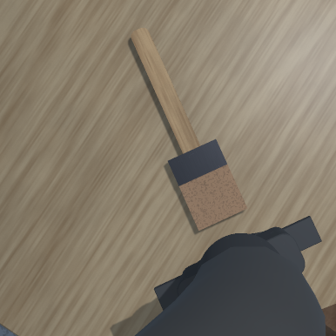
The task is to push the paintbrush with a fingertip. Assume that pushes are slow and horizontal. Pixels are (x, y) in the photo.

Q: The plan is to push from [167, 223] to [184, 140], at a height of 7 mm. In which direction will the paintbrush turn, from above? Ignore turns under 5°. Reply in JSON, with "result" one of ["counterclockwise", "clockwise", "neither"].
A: {"result": "neither"}
